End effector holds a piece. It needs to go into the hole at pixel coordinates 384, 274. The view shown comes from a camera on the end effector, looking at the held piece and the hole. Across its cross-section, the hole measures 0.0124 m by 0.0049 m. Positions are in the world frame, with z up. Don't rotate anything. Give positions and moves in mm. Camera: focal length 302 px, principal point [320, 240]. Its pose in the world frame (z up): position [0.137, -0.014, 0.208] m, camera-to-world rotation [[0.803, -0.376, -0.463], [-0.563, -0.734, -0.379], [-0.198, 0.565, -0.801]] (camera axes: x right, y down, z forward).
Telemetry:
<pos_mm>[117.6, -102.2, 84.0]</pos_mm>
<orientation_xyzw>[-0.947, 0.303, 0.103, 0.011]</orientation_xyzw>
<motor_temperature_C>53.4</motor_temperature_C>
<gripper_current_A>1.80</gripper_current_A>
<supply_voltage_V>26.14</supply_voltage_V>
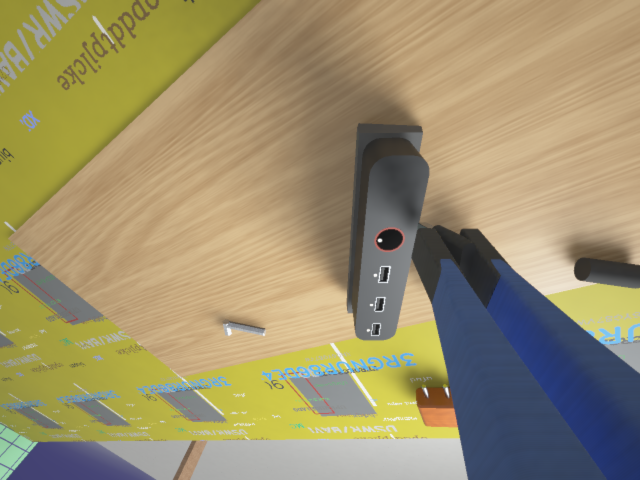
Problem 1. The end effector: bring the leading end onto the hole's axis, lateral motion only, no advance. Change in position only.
[-29.6, -18.0, 2.9]

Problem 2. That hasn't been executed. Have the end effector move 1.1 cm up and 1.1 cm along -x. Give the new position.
[106.6, -102.2, 95.0]
